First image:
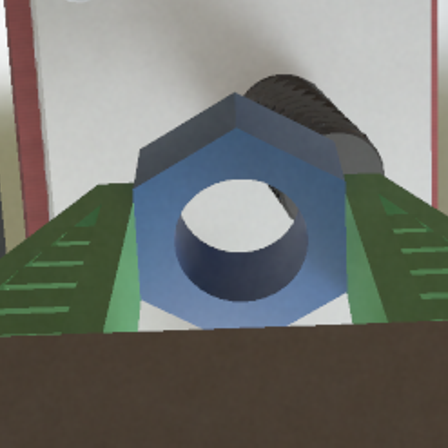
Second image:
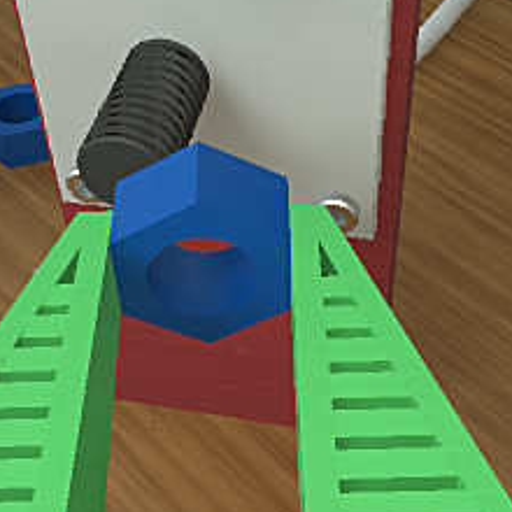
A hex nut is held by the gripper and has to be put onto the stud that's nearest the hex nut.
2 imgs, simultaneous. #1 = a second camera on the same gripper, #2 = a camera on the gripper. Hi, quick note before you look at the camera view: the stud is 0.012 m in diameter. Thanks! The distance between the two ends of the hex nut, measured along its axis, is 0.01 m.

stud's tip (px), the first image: [333, 182]
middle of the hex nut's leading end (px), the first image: [239, 196]
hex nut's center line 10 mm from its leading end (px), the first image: [241, 240]
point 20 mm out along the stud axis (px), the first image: [403, 266]
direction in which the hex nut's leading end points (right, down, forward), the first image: [0.02, -0.26, 0.97]
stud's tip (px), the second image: [122, 177]
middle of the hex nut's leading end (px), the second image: [205, 214]
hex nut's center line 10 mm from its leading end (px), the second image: [203, 277]
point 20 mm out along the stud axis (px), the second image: [67, 299]
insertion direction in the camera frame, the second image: [0.21, -0.73, 0.65]
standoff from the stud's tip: 3.3 mm
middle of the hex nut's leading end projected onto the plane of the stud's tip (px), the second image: [212, 195]
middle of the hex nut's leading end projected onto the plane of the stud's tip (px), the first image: [231, 183]
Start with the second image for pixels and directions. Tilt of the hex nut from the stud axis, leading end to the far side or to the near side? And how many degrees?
5 deg to the far side
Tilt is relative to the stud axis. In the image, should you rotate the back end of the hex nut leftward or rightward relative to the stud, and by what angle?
Leftward, 12°
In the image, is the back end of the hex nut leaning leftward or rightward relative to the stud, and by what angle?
Rightward, 12°
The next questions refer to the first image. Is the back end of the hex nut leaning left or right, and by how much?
Left, 13°
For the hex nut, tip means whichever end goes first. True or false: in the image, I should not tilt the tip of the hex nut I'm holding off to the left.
False
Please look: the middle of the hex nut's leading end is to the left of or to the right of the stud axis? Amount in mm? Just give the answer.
10.9 mm left
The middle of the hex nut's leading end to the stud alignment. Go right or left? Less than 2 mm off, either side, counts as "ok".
right
